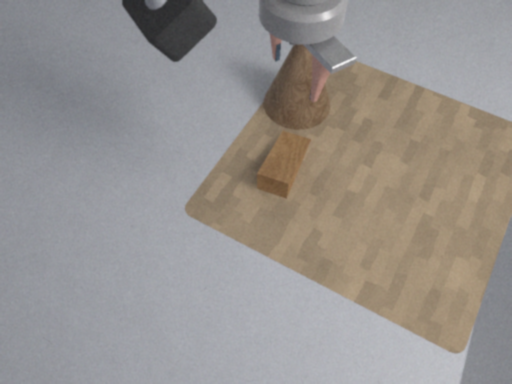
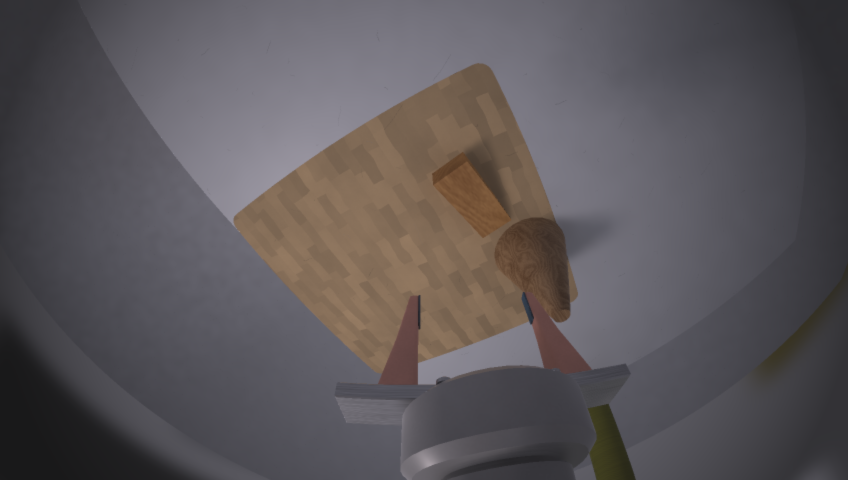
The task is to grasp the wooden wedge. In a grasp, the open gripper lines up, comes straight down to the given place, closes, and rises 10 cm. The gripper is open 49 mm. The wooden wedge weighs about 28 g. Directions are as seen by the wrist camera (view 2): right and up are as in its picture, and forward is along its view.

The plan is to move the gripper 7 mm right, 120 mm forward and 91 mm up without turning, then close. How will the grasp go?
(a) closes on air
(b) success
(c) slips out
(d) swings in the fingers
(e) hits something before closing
c

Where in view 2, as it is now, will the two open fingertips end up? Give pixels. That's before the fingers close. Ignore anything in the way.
(430, 165) and (486, 165)

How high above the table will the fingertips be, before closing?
12 mm
